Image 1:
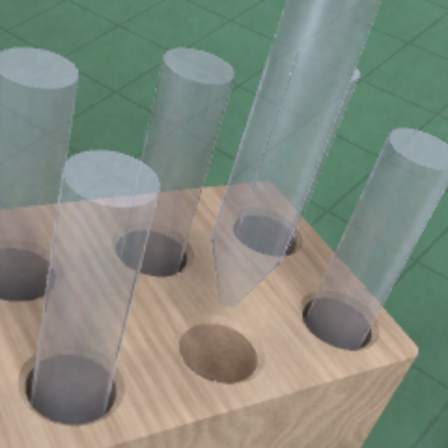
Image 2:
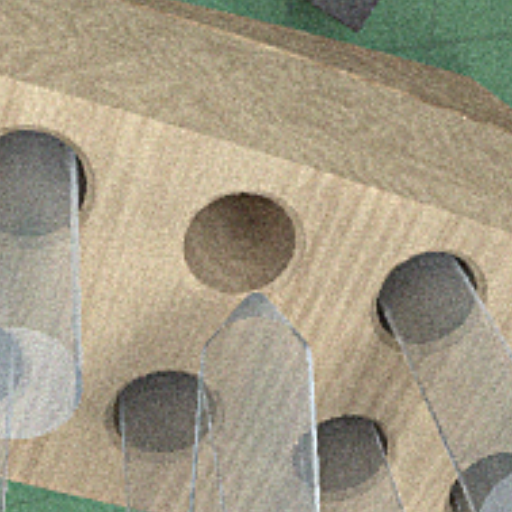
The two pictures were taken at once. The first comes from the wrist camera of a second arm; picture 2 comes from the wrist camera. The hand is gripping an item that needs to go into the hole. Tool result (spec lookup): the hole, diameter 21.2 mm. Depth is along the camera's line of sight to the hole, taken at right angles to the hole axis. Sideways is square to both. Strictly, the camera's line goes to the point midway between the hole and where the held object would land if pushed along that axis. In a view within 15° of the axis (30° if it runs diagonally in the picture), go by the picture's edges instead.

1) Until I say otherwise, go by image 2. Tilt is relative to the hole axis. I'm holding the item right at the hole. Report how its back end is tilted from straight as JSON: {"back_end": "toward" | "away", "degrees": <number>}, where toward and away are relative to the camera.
{"back_end": "away", "degrees": 2}
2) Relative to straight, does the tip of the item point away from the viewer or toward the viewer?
toward
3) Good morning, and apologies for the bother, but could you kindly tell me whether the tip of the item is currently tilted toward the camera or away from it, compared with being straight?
Toward
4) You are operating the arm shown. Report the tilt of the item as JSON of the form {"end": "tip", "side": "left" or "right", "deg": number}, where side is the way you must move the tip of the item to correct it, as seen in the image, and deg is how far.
{"end": "tip", "side": "left", "deg": 9}
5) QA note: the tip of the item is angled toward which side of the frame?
Right
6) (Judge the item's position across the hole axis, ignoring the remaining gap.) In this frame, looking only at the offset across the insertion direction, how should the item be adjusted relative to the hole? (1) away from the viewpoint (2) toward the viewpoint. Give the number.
2
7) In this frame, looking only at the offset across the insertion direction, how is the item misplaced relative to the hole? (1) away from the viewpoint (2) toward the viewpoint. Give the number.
1
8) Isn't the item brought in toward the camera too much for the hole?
No
